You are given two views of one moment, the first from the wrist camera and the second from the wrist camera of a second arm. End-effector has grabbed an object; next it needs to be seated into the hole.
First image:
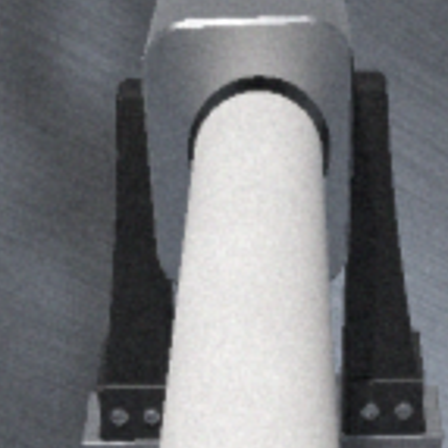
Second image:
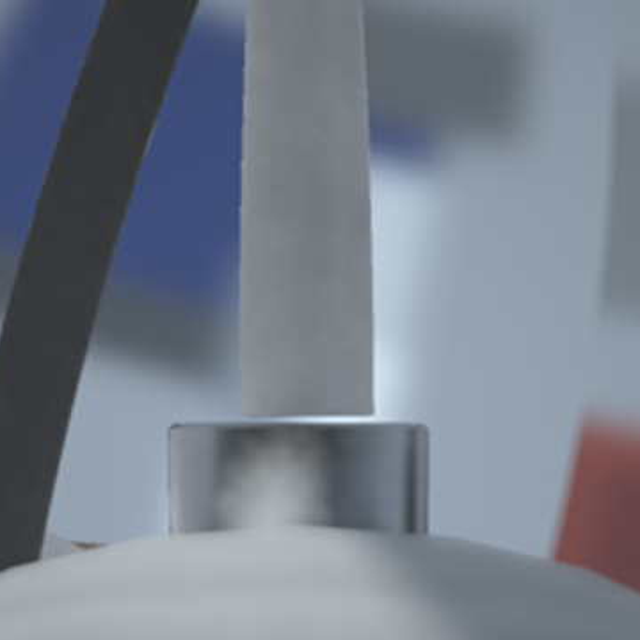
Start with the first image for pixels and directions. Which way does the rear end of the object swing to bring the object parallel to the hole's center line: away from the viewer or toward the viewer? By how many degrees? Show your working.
If it were straight, the object would be seen about 20° from end-on
It's seen about 23° from end-on
Its rear end leans 23 - 20 = 3° away from the viewer, so its tip points toward the viewer
Answer: Toward, 3 degrees
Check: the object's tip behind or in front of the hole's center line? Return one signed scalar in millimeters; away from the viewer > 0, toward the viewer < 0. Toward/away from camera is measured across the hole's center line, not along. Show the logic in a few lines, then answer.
The first image: tip at [258, 158], hole at [259, 152]
The second image: tip at [307, 416], hole at [308, 428]
Let g be the gap along the axis, d the offset away from the first image's camera, and s the offset to the right in the first image
s ≈ -0.2 mm
In the first image it looks 1.0 mm out along the axis: 0.34 g + 0.94 d = 1.0
In the second image it looks 2.0 mm out along the axis: 1.0 g + 0.03 d = 2.0
Solving: g = 2.0 mm, d = 0.3 mm
Answer: 0.3
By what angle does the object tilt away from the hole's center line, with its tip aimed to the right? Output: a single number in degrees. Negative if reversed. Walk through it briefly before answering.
Tip at [258, 158]
50 mm back along its center line: [254, 295]
If it were straight, that would be at [254, 281]
The difference has a component of 0.4 px to the left
At about 6.46 px/mm, that's 0.4 / 6.46 = 0.1 mm
Its rear end leans asin(0.1 / 50) = 0° that way
Answer: 0
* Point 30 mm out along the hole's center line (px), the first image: [257, 219]
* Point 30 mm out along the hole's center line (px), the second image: [308, 262]
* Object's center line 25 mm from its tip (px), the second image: [306, 276]
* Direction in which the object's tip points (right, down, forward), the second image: [0.00, 1.00, 0.05]
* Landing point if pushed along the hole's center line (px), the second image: [307, 427]
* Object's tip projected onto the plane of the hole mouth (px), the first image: [258, 154]
